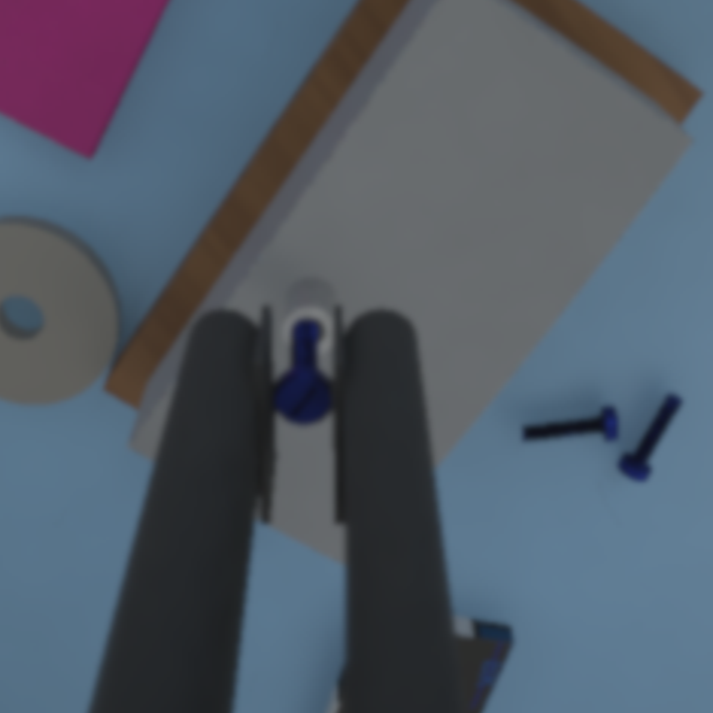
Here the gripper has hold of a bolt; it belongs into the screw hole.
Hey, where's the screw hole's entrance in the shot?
(309, 331)
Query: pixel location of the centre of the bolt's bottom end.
(304, 329)
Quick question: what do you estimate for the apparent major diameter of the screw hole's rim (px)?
32
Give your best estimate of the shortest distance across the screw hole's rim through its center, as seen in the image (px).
29
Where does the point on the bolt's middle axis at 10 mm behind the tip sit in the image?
(304, 364)
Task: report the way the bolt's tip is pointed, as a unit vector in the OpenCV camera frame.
[-0.02, -0.30, 0.95]
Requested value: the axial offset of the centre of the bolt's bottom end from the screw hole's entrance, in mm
13.4
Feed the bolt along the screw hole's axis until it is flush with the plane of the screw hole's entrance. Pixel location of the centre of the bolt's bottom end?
(307, 290)
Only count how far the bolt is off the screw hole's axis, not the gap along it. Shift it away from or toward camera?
Away
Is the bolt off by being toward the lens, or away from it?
Toward the lens, 6.8 mm.
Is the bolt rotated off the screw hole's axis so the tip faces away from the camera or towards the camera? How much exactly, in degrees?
2° towards
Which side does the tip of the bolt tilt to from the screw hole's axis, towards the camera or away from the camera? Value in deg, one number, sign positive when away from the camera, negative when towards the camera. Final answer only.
-2
